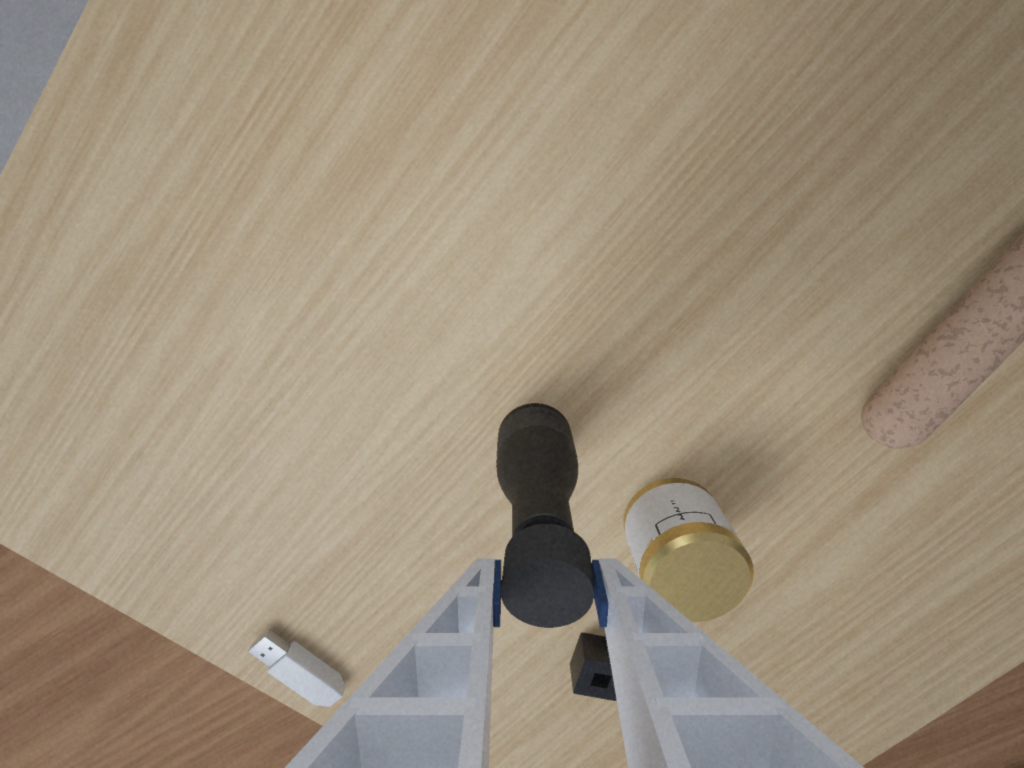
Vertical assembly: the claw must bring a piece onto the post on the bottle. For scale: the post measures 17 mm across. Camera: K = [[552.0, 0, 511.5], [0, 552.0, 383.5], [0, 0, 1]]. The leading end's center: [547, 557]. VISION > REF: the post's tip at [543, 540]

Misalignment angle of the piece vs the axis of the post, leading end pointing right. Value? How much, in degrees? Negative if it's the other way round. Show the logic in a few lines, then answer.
Leading end at [547, 557]
10 mm back along its center line: [547, 586]
If it were straight, that would be at [549, 583]
The difference has a component of 3.1 px left
At about 4.15 px/mm, that's 3.1 / 4.15 = 0.7 mm
Its back end leans asin(0.7 / 10) = 4° that way, so its leading end points right
Answer: 4
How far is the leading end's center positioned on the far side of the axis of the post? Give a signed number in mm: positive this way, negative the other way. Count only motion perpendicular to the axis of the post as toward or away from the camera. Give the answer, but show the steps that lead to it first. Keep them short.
Leading end at [547, 557], post at [543, 540]
Gap along the axis ≈ 6.1 mm
Pushed straight on, it lands at [546, 542]
Its miss has a component of 1.8 px to the far side
Scale that way ≈ 3.13 px/mm
Offset = 1.8 / 3.13 = 0.6 mm
Answer: 0.6
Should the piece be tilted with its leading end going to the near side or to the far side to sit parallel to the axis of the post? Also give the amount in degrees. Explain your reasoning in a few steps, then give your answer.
If it were straight, the piece would be seen about 38° from end-on
It's seen about 43° from end-on
Its back end leans 43 - 38 = 5° to the far side, so its leading end points to the near side
Answer: far side, 5°
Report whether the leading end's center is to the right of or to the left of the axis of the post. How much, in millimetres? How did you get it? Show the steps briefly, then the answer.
Leading end at [547, 557], post at [543, 540]
Gap along the axis ≈ 6.1 mm
Pushed straight on, it lands at [546, 542]
Its miss has a component of 2.1 px right
Scale that way ≈ 3.73 px/mm
Offset = 2.1 / 3.73 = 0.6 mm
Answer: right, 0.6 mm
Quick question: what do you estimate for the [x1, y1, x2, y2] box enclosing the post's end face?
[512, 514, 575, 566]
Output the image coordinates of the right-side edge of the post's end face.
[575, 538]
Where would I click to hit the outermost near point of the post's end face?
[541, 514]
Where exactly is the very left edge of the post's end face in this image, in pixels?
[512, 543]
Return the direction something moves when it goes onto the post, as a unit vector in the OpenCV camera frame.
[0.00, -0.35, 0.94]
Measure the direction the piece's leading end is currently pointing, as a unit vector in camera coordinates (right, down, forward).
[0.07, -0.43, 0.90]
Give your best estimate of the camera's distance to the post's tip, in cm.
15.4 cm
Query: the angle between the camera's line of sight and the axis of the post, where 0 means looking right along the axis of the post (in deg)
36°
